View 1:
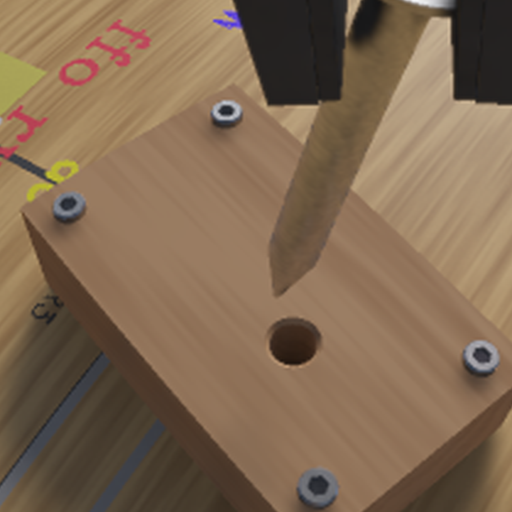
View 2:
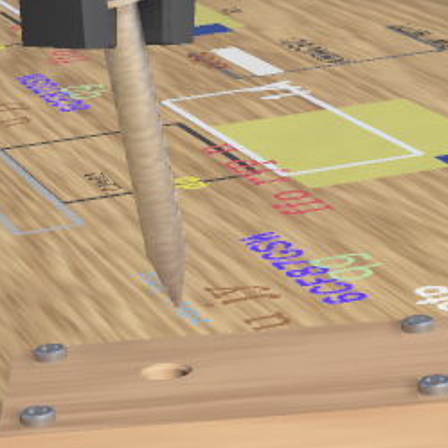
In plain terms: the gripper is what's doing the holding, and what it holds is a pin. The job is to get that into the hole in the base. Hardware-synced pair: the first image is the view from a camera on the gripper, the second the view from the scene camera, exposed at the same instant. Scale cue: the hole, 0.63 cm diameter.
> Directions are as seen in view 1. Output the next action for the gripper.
Tilt the pin's back end 11° to the left and 2° toward the viewer, pivoting on its leading end. Shift the pin 0.2 cm to the right and 0.1 cm toward the viewer. Then push it straight in.
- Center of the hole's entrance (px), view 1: (293, 342)
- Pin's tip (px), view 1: (276, 294)
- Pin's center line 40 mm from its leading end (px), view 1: (380, 43)
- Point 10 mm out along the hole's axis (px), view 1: (296, 301)
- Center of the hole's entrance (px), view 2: (166, 371)
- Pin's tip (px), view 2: (178, 306)
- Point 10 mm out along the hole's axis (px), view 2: (160, 304)
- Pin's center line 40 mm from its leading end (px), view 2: (125, 49)
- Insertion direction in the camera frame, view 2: [0.08, 0.98, 0.19]
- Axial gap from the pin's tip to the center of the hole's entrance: 0.9 cm
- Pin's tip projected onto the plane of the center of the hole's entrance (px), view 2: (183, 368)
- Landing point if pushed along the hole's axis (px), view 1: (275, 333)
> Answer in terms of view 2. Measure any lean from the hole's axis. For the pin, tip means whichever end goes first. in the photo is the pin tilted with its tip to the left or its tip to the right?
right
